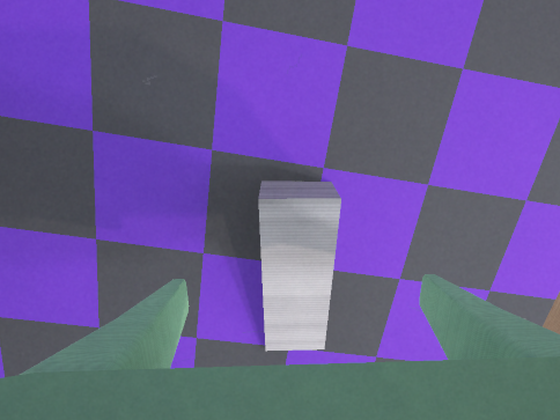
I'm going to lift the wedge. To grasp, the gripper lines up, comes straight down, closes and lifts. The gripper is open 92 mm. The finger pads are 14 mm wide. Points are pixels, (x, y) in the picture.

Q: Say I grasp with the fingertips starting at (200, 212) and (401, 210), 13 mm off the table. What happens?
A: It's held firmly, and lifts cleanly.
